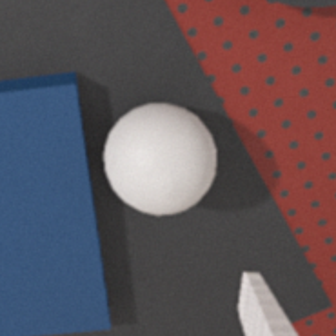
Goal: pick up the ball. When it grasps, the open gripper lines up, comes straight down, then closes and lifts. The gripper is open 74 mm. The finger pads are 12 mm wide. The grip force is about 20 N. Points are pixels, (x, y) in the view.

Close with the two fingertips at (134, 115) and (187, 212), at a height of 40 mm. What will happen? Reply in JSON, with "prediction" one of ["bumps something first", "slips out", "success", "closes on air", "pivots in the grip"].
{"prediction": "success"}
